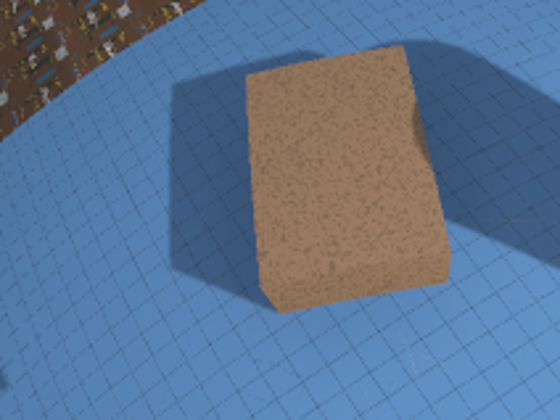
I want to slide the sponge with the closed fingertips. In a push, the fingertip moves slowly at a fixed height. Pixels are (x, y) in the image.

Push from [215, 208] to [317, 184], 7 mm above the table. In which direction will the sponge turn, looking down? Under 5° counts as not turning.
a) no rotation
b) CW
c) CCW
a
